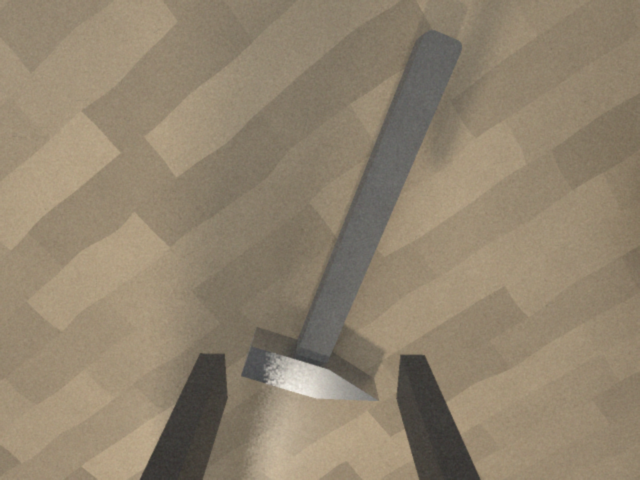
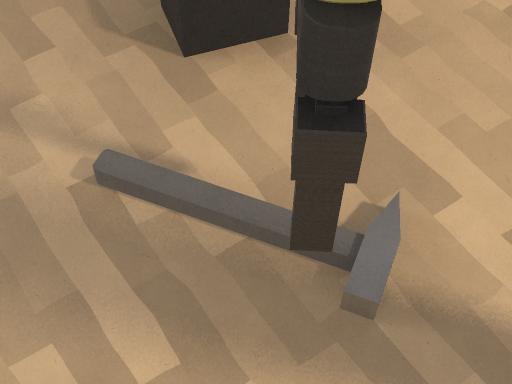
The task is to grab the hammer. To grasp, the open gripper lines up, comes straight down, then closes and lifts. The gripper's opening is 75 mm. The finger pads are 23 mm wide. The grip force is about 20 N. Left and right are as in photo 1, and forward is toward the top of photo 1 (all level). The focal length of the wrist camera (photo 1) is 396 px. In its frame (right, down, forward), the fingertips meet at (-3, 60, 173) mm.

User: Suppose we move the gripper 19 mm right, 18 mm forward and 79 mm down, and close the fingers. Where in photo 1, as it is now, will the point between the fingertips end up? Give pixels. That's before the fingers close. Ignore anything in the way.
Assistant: (343, 268)

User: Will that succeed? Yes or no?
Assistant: Yes
